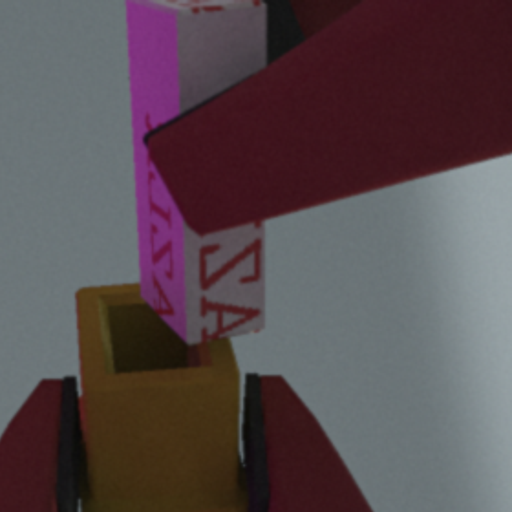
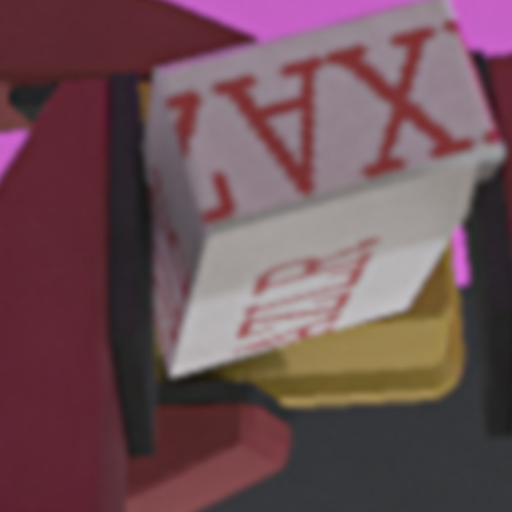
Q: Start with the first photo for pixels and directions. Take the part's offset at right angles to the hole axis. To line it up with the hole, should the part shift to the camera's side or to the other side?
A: the camera's side

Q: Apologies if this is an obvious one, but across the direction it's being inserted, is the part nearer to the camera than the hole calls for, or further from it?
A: further

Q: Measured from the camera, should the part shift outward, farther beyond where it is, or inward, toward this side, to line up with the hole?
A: Inward

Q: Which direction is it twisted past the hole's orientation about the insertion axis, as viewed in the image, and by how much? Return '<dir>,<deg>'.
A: counterclockwise,14

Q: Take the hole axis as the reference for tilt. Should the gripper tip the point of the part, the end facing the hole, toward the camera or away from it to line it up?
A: Away from it

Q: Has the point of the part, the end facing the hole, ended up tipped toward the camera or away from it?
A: Toward the camera

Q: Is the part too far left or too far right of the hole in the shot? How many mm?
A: Right, 6.4 mm

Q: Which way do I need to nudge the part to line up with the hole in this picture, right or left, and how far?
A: Left, 6.4 mm

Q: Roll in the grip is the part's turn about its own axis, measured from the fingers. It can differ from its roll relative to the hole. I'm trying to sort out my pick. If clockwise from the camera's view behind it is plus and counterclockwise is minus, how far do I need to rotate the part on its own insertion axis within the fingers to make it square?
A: 14°

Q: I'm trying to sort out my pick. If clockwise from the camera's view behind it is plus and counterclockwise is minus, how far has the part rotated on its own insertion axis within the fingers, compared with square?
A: -14°
